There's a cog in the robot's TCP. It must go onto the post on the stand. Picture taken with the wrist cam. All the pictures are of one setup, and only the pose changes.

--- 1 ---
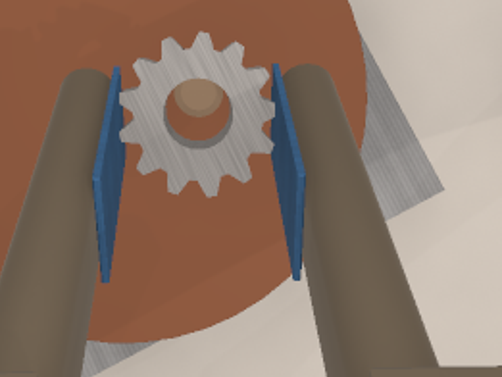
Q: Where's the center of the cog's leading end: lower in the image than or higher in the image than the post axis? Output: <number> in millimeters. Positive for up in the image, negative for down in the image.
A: -1.7

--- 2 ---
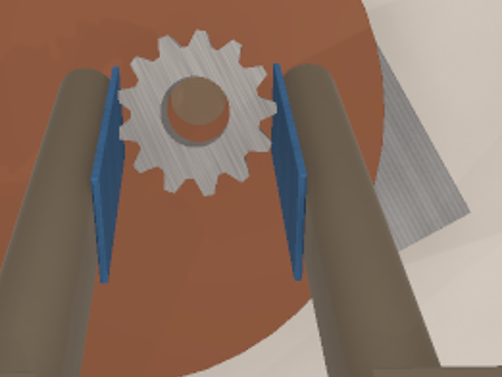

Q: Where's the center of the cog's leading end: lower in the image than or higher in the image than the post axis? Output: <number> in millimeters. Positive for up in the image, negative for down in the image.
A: -2.5

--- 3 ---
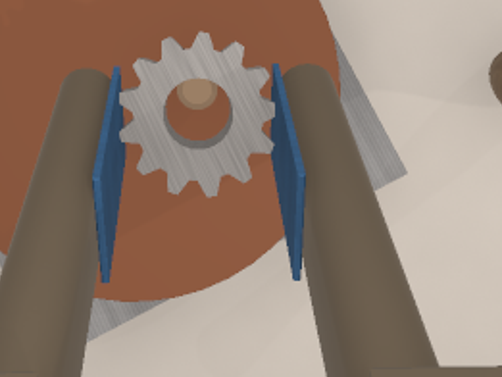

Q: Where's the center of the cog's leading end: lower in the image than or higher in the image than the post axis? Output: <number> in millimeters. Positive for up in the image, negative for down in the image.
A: 0.0

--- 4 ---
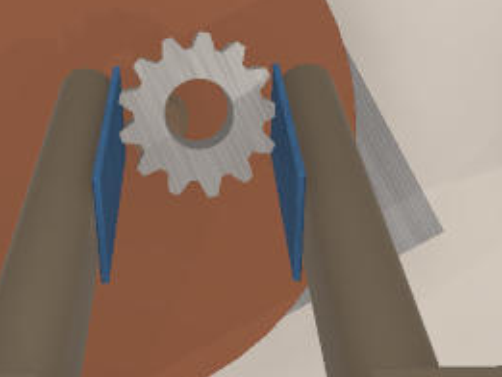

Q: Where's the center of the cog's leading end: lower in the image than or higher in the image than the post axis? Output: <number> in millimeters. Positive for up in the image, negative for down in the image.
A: 5.4

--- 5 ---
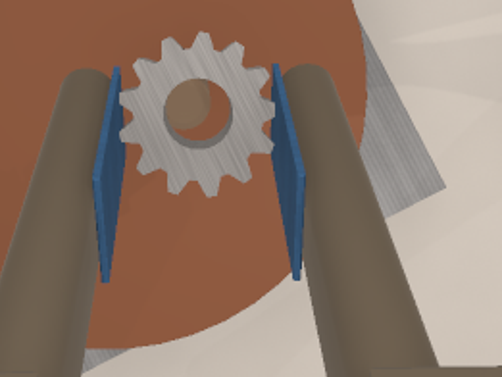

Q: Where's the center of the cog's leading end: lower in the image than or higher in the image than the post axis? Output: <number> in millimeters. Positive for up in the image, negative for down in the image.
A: 1.0

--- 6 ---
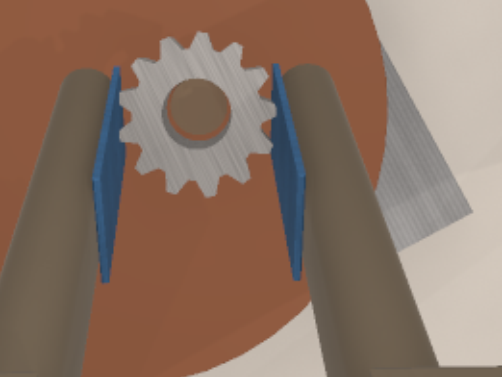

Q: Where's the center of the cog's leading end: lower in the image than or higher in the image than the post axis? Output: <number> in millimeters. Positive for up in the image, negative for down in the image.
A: 0.1

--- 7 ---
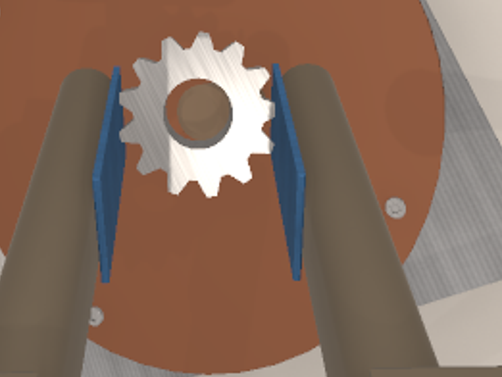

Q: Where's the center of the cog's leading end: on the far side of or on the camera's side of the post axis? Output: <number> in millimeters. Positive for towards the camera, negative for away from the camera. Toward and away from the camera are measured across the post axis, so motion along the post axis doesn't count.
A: 3.1

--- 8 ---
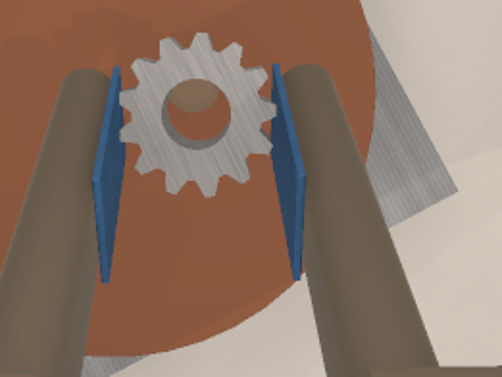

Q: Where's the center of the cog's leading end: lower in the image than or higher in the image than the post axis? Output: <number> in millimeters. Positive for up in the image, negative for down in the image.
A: -4.3
